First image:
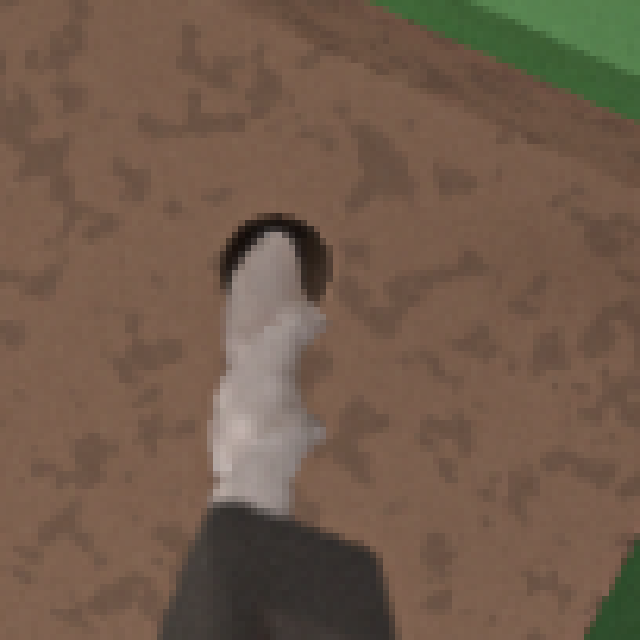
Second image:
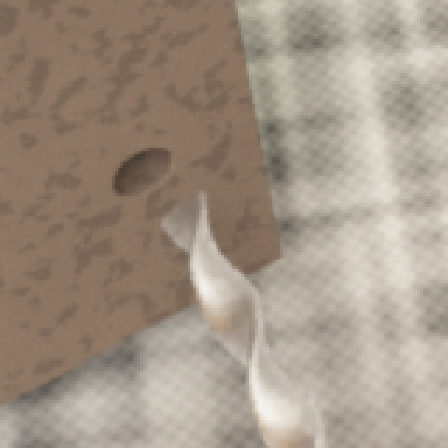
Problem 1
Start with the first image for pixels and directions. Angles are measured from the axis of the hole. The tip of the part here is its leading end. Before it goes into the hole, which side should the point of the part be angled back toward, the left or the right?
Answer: It should be angled back toward the left.
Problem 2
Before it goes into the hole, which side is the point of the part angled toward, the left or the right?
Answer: It's angled toward the right.
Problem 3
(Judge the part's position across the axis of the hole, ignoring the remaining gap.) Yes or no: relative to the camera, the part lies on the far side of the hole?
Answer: No
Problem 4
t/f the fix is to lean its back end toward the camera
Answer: true
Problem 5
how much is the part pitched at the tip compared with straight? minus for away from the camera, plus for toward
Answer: +5°
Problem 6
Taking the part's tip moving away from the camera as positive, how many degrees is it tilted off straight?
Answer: -5°
